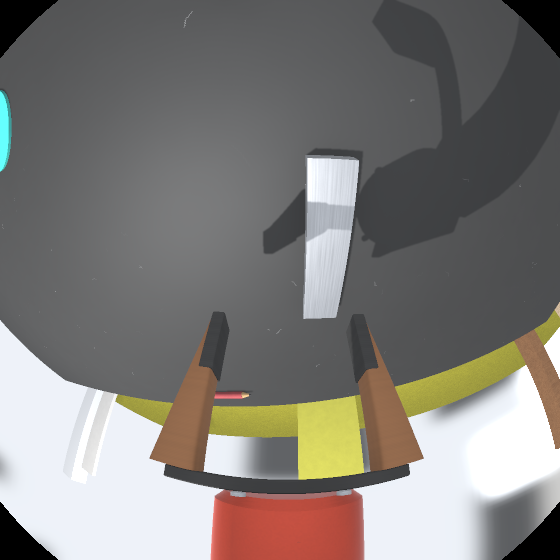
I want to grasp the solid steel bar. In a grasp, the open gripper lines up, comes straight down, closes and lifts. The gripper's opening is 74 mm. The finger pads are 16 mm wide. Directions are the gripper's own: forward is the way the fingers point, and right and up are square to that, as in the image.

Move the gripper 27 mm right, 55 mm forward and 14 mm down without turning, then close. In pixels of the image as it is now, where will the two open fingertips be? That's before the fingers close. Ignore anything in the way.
[275, 280] and [362, 282]

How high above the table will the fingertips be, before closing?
5 mm

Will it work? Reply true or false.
true
